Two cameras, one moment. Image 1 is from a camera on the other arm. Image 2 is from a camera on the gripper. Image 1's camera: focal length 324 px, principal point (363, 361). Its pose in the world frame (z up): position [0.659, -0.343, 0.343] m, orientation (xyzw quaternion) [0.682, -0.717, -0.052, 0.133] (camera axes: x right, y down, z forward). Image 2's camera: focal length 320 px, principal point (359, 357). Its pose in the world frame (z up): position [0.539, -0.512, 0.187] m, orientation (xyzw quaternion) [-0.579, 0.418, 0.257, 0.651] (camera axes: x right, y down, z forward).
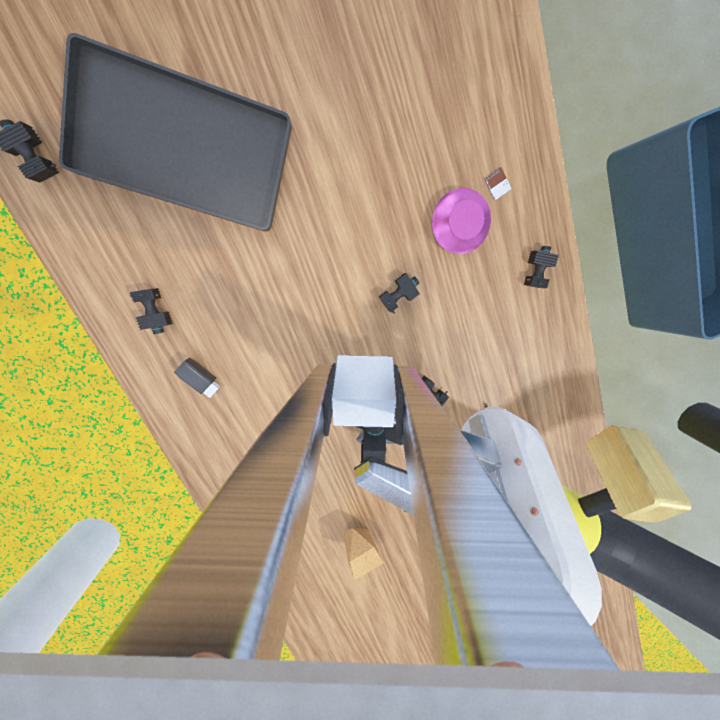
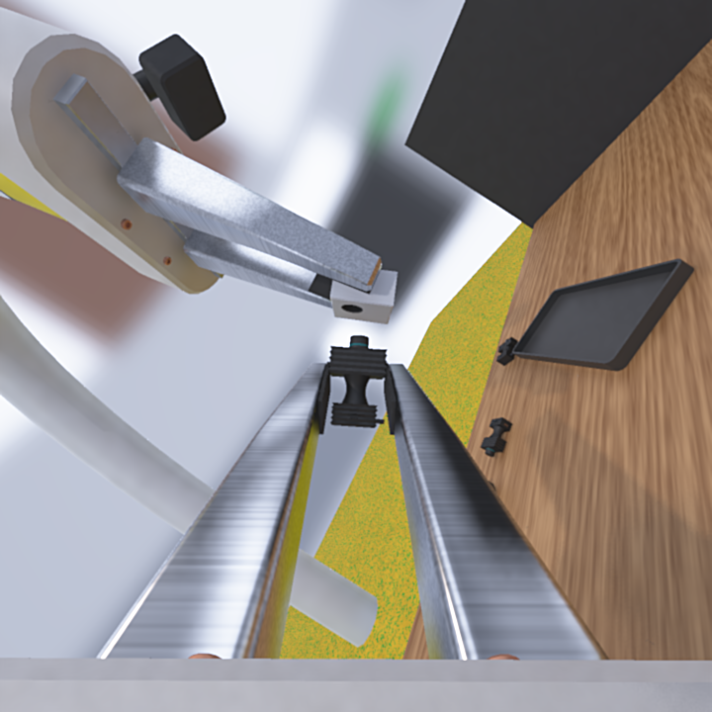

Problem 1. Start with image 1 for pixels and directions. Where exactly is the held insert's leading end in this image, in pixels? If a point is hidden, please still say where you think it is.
(375, 421)

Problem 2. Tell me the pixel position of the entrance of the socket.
(370, 410)

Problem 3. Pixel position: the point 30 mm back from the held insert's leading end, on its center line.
(372, 452)

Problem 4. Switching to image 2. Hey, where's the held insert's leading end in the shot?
(359, 337)

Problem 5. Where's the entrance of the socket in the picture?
(352, 308)

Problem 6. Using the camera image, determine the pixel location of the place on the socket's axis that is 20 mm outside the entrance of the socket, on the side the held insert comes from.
(346, 347)

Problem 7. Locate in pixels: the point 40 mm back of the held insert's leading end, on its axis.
(353, 422)

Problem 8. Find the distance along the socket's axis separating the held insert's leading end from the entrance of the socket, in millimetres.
14.9 mm

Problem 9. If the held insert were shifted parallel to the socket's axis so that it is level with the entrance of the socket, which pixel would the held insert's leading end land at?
(363, 308)

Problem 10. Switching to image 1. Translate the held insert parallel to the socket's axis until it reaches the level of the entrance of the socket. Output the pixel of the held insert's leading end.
(376, 401)

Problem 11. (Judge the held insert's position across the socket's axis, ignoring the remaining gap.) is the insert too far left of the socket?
no

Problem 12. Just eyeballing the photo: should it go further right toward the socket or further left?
It should go further left.

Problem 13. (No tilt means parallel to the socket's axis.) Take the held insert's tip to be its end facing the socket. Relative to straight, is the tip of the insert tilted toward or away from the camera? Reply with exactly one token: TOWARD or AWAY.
TOWARD

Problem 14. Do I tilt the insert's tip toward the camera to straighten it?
No.

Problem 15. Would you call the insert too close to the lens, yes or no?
No

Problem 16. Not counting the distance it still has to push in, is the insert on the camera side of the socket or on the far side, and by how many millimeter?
On the far side, 5.9 mm.

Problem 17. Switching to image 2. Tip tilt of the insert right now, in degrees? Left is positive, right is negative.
+4°

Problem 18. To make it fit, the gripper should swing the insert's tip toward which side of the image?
Right
